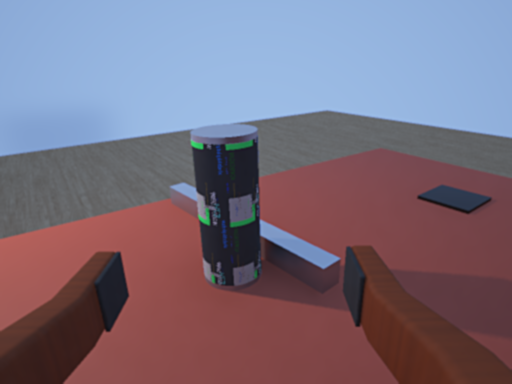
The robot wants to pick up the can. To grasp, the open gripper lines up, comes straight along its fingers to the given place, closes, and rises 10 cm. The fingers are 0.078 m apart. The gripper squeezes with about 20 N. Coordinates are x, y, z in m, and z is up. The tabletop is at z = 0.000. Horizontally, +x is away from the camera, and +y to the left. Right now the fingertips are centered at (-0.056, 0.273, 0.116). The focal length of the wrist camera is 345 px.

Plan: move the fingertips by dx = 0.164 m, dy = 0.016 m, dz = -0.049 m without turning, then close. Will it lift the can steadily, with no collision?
Yes.

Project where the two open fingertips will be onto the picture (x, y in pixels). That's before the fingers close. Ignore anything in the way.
(183, 210) and (275, 208)

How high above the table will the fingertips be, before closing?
0.067 m

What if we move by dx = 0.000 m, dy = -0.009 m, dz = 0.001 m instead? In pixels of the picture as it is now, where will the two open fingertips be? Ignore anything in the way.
(148, 270) and (368, 265)

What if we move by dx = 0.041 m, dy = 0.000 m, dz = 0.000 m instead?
(156, 222) and (323, 218)

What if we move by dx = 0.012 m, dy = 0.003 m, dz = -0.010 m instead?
(132, 278) and (327, 274)

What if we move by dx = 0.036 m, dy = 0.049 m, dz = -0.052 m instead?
(70, 320) and (223, 317)
